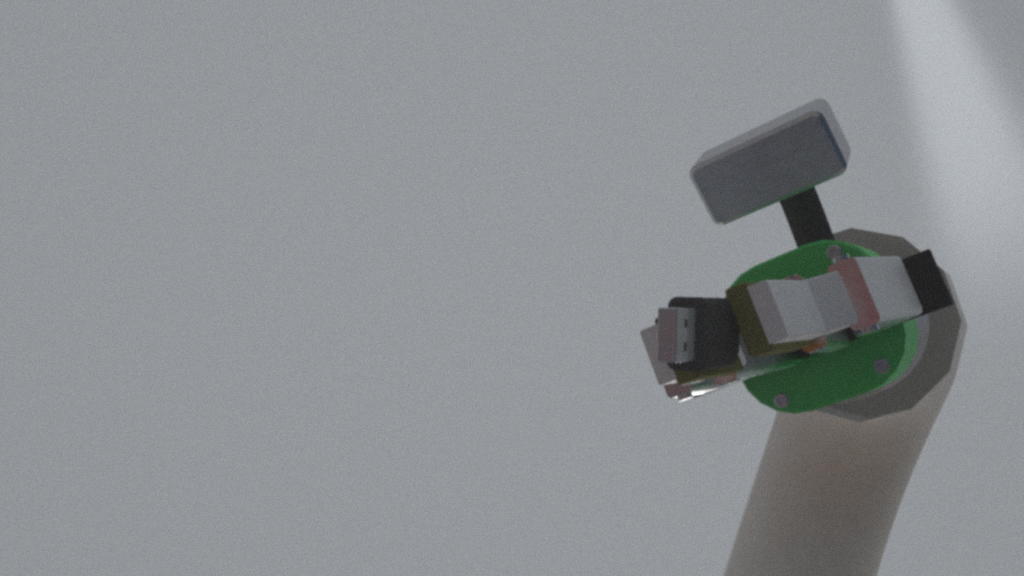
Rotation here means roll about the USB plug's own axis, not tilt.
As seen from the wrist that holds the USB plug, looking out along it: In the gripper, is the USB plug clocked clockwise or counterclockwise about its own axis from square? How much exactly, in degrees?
Counterclockwise, 23 degrees
